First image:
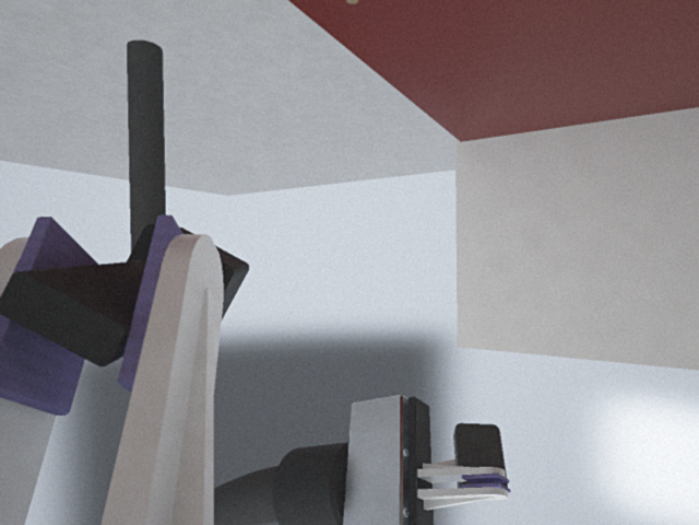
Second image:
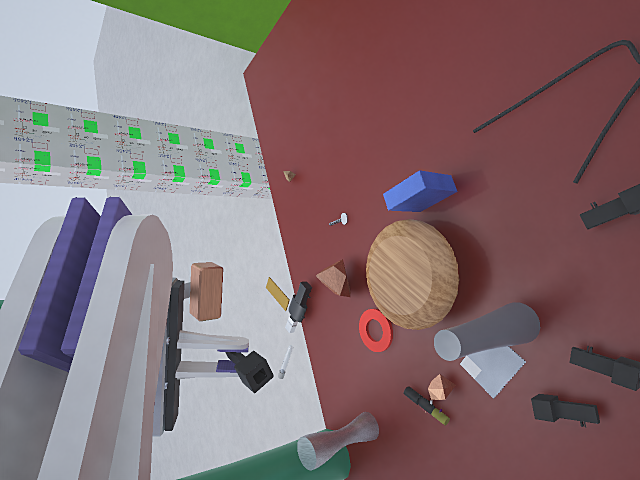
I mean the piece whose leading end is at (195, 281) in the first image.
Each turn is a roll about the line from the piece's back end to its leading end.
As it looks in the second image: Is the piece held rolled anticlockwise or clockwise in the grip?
anticlockwise
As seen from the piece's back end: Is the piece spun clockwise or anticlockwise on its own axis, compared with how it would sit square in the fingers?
clockwise
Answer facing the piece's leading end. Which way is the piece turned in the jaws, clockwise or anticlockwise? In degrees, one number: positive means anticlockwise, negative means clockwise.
+30
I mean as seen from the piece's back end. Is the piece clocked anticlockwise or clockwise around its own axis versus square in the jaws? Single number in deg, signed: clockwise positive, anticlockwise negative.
+30
